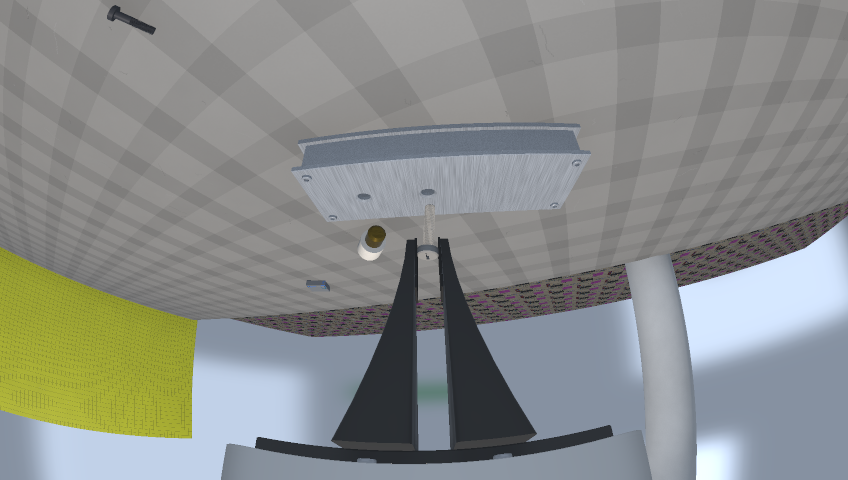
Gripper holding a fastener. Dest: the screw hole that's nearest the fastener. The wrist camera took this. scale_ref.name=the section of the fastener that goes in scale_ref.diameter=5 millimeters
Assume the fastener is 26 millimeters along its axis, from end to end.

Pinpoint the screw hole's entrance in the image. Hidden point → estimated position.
(427, 193)
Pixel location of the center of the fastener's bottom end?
(430, 206)
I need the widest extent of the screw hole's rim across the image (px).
13
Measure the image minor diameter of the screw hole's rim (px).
7
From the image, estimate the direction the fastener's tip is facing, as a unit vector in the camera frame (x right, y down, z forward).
[0.05, -0.88, 0.47]
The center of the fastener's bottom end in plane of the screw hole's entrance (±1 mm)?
no
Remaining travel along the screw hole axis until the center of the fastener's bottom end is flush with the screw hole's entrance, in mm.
4 mm
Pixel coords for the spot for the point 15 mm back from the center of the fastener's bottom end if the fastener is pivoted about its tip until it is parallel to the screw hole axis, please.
(431, 235)
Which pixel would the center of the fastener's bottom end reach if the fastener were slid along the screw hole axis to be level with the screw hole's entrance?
(429, 199)
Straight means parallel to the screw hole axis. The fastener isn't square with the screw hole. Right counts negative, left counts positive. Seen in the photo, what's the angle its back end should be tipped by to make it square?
-4°
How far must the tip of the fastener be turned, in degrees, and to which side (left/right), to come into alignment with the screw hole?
4 degrees, left
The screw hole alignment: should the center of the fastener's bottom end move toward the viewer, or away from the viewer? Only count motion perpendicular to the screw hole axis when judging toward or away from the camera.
toward
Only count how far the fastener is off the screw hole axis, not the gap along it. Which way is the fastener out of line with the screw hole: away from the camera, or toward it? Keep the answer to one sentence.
It is out of line away from the camera.
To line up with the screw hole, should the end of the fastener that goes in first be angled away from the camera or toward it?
toward
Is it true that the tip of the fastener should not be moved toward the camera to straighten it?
No
